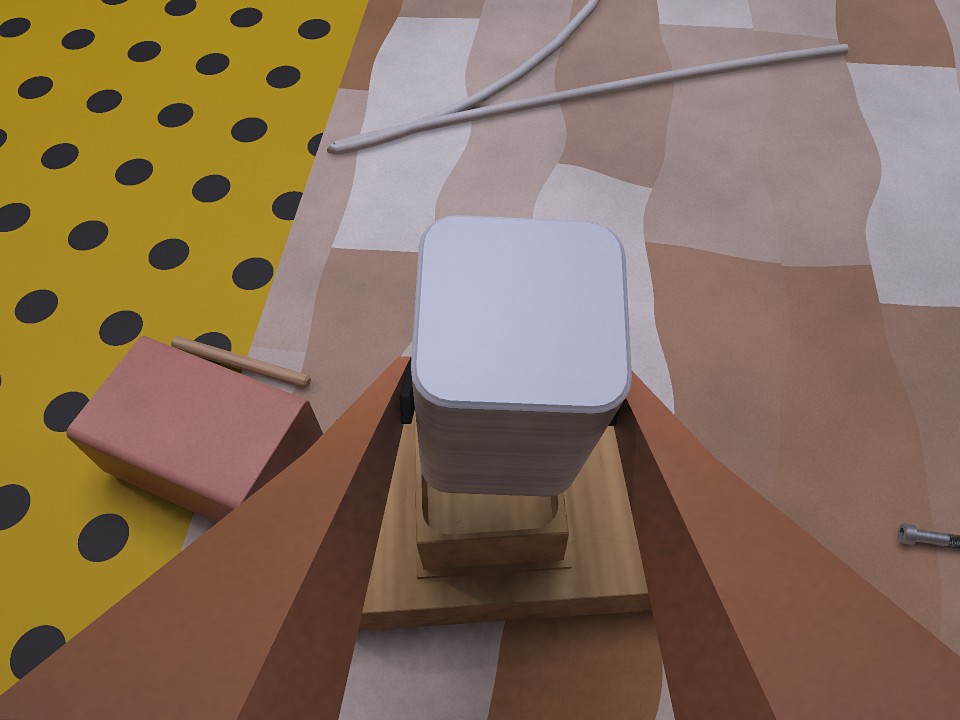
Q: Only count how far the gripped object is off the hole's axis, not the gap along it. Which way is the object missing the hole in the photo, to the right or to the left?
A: It's missing it to the right.
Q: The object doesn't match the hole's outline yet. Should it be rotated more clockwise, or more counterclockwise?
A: It should be rotated more counterclockwise.
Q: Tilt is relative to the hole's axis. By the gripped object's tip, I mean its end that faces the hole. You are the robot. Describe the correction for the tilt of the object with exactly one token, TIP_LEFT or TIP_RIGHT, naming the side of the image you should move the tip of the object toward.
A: TIP_RIGHT
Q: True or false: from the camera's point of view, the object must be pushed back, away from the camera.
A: True
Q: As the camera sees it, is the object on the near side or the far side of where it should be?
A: the near side
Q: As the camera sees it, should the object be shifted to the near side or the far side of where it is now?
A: the far side
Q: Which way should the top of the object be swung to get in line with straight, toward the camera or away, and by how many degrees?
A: Away from the camera, 9°
